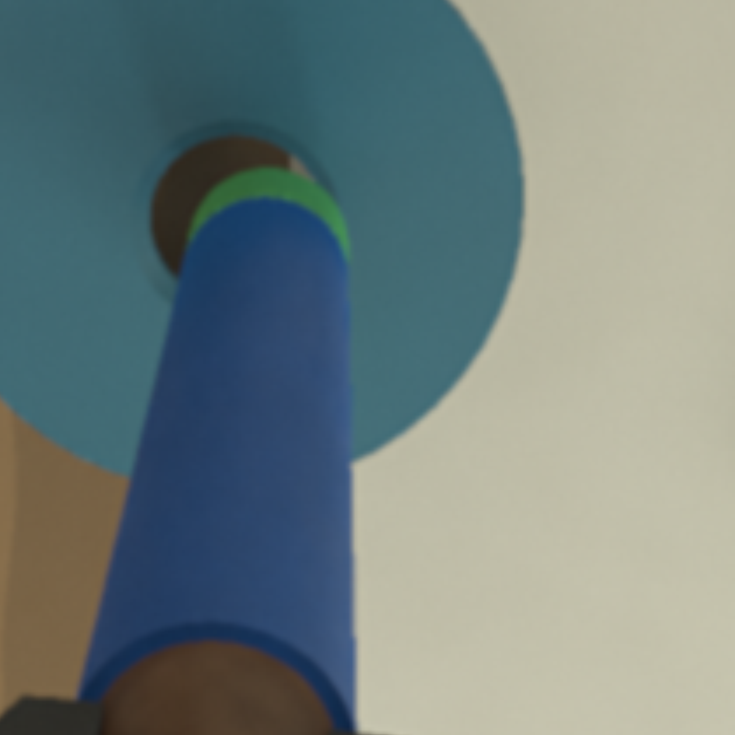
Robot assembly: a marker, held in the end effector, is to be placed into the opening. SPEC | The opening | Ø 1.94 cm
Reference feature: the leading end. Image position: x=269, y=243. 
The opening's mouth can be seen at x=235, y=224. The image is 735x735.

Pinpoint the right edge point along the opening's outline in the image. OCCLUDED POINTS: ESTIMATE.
x=323, y=226

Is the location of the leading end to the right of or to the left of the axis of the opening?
right

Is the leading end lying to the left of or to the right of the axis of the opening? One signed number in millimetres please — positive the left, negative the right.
-3.9

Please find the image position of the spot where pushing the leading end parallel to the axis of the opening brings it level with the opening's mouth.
x=270, y=227

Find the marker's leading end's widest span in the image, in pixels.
138

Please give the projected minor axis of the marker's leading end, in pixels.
134

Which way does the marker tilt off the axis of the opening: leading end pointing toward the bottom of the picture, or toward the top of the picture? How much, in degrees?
0°

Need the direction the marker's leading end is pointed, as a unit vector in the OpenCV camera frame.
[0.07, -0.29, 0.95]

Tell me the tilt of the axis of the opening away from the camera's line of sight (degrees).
14

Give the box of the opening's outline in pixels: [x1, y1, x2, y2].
[147, 138, 323, 309]

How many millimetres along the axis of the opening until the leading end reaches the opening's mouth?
Unclear from nearly end-on: probably 0 to 11 mm. A side view would help.

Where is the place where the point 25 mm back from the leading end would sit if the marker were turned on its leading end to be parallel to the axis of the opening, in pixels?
x=262, y=304

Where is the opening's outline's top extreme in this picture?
x=235, y=138

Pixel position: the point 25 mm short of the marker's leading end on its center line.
x=262, y=304

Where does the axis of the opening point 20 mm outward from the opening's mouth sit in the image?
x=227, y=270
